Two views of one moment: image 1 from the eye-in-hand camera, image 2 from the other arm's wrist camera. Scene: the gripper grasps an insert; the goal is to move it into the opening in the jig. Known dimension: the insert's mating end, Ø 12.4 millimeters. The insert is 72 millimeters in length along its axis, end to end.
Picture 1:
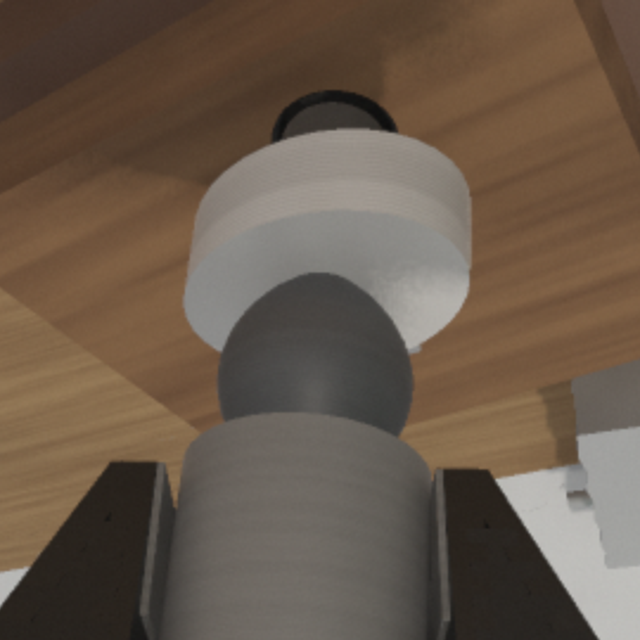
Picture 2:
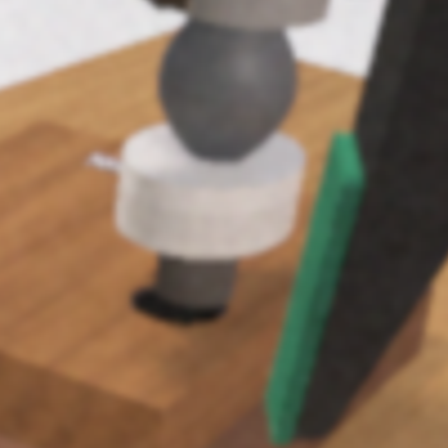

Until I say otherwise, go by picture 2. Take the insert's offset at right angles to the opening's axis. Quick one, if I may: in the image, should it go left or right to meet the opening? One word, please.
left
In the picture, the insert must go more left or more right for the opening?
More left
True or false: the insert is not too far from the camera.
True
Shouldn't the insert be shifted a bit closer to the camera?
No
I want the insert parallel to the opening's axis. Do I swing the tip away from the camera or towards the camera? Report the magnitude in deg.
1° away
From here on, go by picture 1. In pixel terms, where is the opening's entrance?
(335, 143)
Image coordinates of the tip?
(335, 143)
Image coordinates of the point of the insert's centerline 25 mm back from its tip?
(321, 319)
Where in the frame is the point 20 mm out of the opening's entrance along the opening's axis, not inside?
(331, 275)
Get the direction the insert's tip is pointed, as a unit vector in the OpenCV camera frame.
[0.05, -0.92, 0.40]
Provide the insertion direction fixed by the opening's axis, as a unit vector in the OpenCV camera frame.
[0.01, -0.92, 0.40]
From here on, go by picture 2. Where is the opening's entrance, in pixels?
(178, 303)
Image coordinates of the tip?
(192, 291)
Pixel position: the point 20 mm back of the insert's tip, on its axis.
(212, 168)
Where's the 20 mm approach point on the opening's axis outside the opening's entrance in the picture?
(193, 184)
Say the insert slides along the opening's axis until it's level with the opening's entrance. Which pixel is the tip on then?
(189, 313)
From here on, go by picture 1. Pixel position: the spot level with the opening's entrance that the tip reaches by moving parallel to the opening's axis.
(336, 118)
